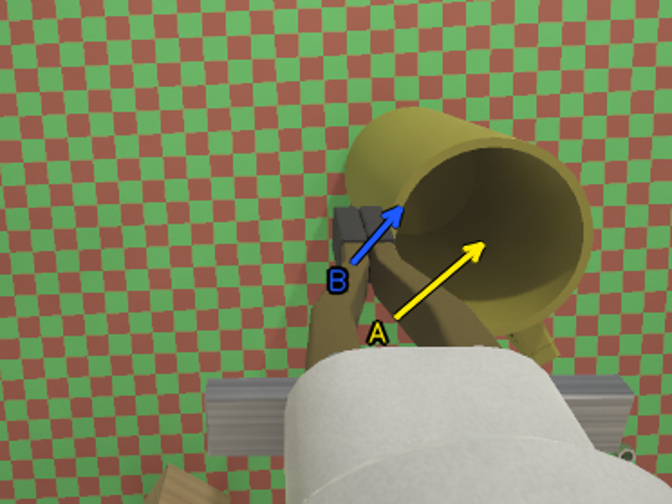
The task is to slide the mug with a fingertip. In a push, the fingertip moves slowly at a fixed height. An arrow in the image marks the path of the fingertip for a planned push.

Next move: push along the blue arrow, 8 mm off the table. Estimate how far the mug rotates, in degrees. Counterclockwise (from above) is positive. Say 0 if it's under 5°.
0
